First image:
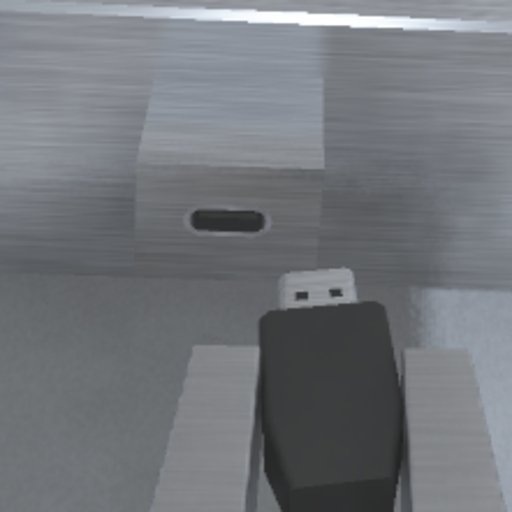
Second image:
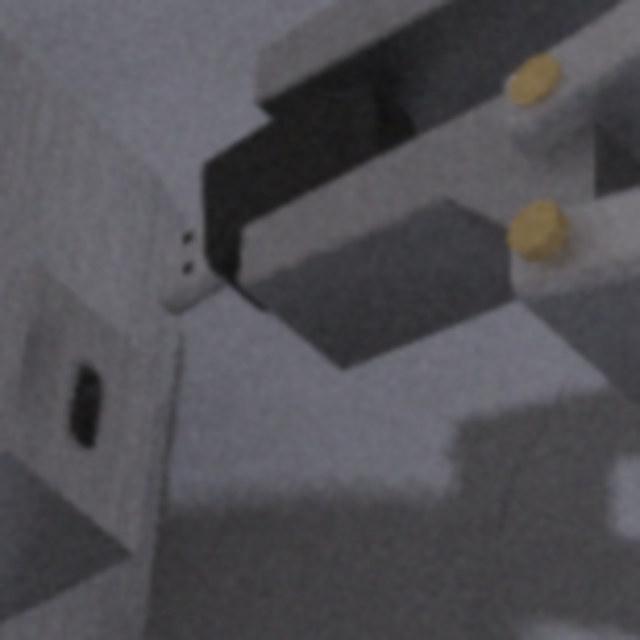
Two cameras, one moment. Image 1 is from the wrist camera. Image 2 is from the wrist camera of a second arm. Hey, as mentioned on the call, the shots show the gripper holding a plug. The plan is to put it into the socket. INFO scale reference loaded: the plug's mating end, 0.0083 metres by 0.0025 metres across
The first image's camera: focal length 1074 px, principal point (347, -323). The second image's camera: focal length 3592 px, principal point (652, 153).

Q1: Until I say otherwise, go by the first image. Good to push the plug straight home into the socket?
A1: Not yet. Swing the plug's tail end 5° to the left, pivoting on its tip. Roll it 3° clockwise, as seen from its tail end. Shift the plug 10.2 mm to the left. Then guide it straight in.
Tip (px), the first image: (315, 277)
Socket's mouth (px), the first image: (227, 220)
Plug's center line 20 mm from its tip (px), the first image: (336, 458)
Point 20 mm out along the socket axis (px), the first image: (211, 379)
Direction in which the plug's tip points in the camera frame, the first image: [-0.12, -0.30, 0.94]
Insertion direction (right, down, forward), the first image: [-0.03, -0.30, 0.95]
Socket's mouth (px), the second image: (86, 406)
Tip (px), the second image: (167, 280)
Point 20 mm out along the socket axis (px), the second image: (275, 305)
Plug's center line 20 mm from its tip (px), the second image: (355, 163)
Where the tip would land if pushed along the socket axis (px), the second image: (98, 318)
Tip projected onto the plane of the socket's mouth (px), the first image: (315, 223)

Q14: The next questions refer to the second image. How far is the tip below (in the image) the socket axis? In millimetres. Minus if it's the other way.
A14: -6.0

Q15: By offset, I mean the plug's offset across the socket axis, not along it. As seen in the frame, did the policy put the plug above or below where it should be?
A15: Above

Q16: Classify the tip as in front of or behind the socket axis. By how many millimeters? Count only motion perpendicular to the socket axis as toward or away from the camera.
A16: Behind, 8.2 mm

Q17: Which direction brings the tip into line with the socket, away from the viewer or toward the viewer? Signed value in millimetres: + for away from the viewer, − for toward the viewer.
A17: -8.2
